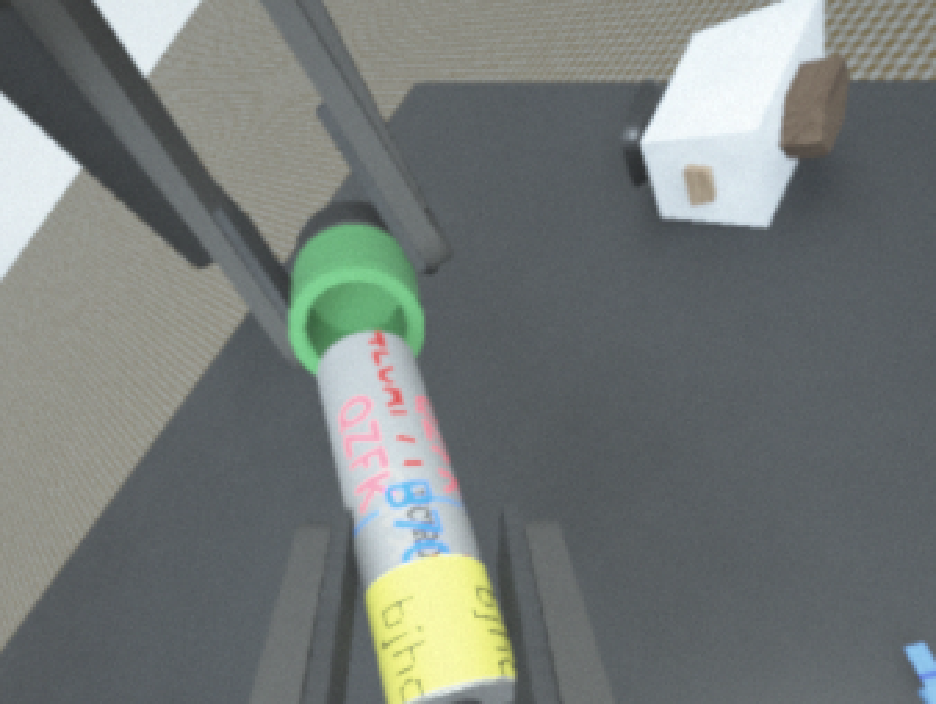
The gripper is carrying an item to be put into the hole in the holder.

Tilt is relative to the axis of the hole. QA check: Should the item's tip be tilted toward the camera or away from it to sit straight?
The tip should be tilted 8° away from the camera.
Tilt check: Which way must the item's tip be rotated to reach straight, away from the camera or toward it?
The tip must be rotated 8° away from the camera.
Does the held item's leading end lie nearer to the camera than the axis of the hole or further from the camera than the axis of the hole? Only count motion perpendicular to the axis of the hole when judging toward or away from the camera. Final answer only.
Nearer
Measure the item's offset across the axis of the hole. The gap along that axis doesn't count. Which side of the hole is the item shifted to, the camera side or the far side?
The camera side, 1.6 mm.
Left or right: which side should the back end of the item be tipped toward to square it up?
Left
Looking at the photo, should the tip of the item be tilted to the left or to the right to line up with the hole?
To the right.
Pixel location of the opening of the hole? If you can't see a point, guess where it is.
[357, 332]
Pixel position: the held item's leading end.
[366, 369]
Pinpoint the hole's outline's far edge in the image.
[359, 374]
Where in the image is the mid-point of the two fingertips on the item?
[427, 538]
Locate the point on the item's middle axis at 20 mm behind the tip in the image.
[396, 478]
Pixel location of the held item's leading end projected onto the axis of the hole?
[359, 378]
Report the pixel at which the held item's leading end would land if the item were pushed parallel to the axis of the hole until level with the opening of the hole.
[363, 323]
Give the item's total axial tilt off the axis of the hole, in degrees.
12
